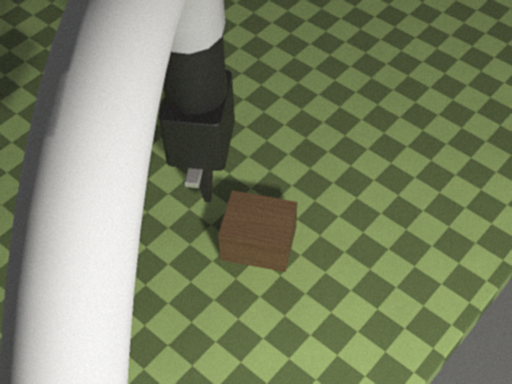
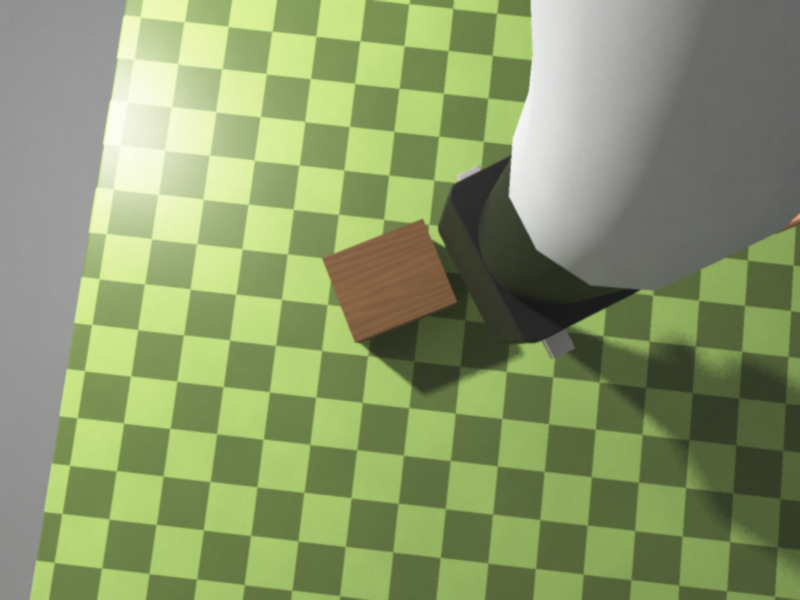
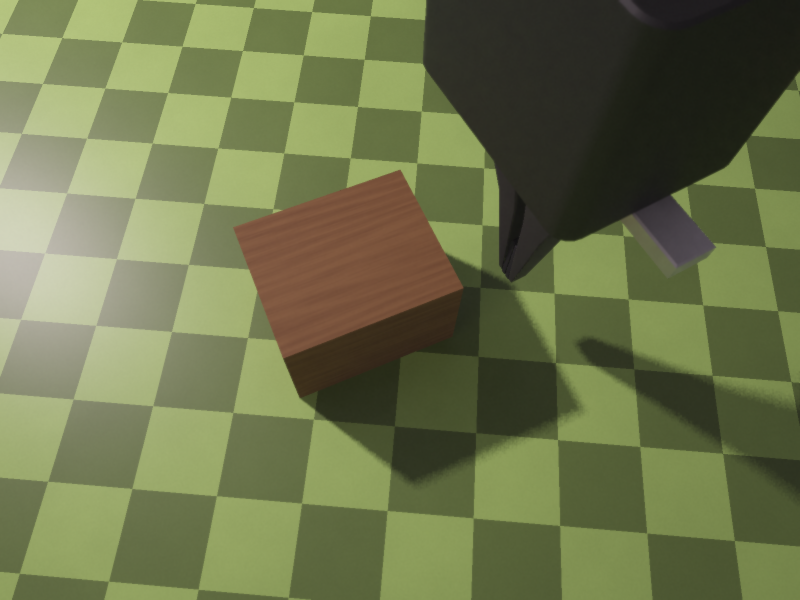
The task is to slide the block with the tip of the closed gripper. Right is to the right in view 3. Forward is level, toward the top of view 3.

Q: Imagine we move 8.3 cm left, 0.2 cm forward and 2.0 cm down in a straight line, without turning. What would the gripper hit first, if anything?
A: The block
